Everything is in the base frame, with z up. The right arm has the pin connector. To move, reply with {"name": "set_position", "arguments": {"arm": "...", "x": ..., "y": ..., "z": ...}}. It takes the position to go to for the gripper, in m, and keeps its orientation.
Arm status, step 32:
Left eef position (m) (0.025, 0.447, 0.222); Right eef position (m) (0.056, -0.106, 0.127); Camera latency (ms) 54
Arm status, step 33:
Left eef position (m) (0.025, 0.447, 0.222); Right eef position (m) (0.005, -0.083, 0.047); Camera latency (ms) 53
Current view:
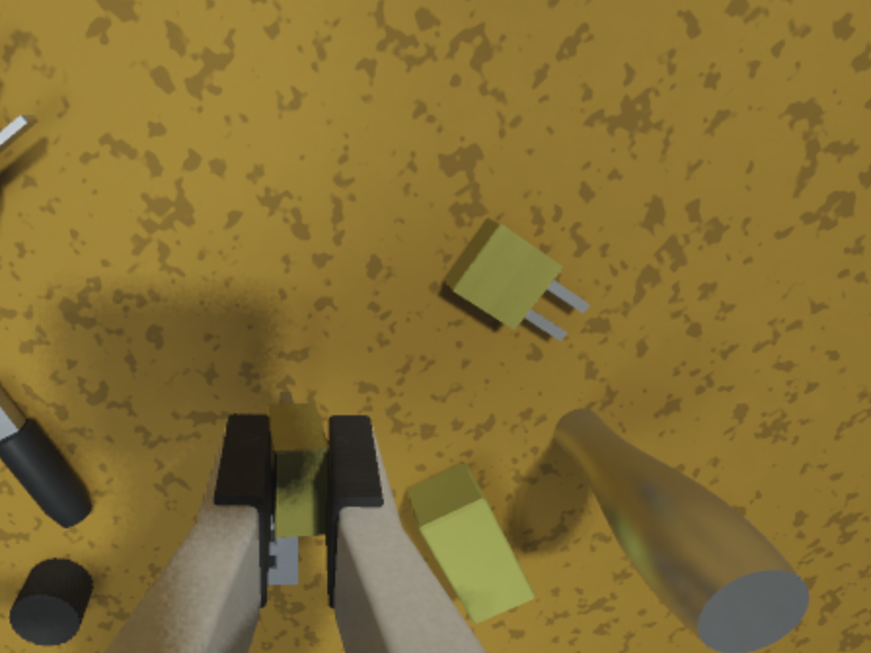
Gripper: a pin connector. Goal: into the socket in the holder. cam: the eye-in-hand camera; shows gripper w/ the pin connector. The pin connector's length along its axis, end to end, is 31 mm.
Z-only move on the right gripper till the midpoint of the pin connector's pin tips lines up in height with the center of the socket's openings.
{"name": "set_position", "arguments": {"arm": "right", "x": 0.005, "y": -0.083, "z": 0.038}}
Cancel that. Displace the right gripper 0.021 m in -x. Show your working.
Now at (0.005, -0.083, 0.047)
Move by (-0.021, 0.000, 0.000)
x: 0.005 - 0.021 = -0.016
y: -0.083 + 0.000 = -0.083
z: 0.047 + 0.000 = 0.047
=> {"name": "set_position", "arguments": {"arm": "right", "x": -0.016, "y": -0.083, "z": 0.047}}
